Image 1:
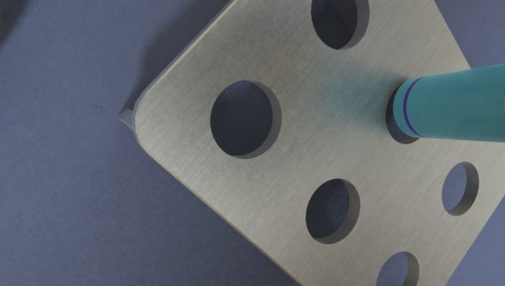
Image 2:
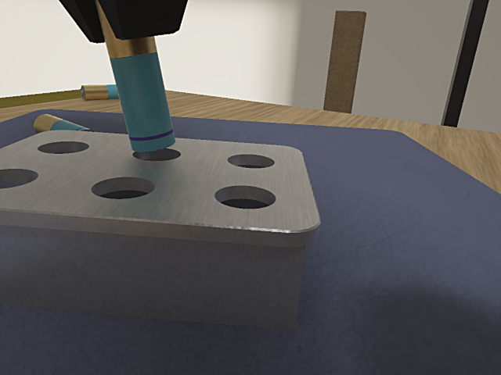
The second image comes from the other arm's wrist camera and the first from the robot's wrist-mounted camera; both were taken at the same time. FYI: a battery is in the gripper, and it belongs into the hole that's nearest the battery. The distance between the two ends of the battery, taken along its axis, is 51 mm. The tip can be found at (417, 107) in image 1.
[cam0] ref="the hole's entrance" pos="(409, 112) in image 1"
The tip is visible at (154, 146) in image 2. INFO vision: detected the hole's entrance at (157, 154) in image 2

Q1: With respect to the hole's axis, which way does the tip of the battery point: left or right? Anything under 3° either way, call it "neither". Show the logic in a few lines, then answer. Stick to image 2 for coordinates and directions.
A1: Tip at (154, 146)
30 mm back along its center line: (132, 50)
If it were straight, that would be at (151, 49)
The difference has a component of 18.9 px left
At about 3.45 px/mm, that's 18.9 / 3.45 = 5.5 mm
Its tail end leans asin(5.5 / 30) = 11° that way, so its tip points right
So: right

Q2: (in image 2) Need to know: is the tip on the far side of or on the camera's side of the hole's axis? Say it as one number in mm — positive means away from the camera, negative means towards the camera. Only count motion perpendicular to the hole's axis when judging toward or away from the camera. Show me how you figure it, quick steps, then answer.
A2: Image 2: tip at (154, 146), hole at (157, 154)
Image 1: tip at (417, 107), hole at (409, 112)
Let g be the gap along the axis, d the offset away from image 2's camera, and s the offset to the right in image 2
s ≈ -0.9 mm
In image 2 it looks 2.6 mm out along the axis: 0.96 g + 0.28 d = 2.6
In image 1 it looks -1.4 mm across the axis (down is positive): -0.92 d + 0.4 s = -1.4
Solving: g = 2.4 mm, d = 1.1 mm
So: 1.1
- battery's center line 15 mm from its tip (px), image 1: (469, 105)
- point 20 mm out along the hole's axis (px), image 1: (489, 120)
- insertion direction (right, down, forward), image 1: [-0.44, -0.14, 0.89]
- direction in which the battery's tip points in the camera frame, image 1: [-0.29, -0.06, 0.95]
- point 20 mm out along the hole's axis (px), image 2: (155, 92)
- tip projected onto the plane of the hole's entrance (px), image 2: (154, 153)
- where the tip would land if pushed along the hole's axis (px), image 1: (409, 107)

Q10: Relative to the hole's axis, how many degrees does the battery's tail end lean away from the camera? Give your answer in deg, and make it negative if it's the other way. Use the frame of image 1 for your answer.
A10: -9

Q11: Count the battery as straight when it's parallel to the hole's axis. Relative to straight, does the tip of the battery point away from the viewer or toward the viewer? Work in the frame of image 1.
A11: away
